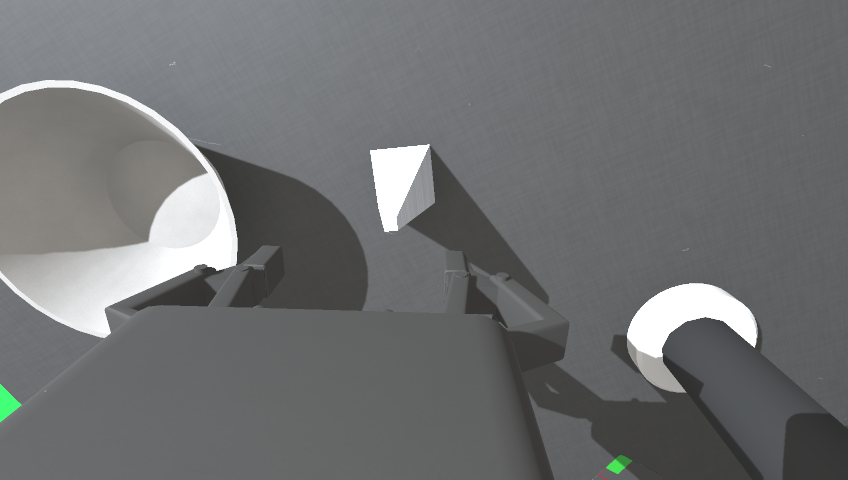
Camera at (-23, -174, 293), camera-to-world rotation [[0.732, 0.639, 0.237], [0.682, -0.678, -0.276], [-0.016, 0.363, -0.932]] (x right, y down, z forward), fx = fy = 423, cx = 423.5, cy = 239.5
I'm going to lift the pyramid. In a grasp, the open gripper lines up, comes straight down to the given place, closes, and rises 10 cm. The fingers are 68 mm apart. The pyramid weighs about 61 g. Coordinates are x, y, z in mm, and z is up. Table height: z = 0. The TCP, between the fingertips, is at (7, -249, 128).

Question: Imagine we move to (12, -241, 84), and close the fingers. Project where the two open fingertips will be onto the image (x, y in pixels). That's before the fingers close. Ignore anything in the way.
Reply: (326, 222) and (456, 226)

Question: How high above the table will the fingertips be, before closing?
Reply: 84 mm

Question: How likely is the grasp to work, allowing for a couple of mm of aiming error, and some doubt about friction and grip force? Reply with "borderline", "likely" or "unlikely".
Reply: likely
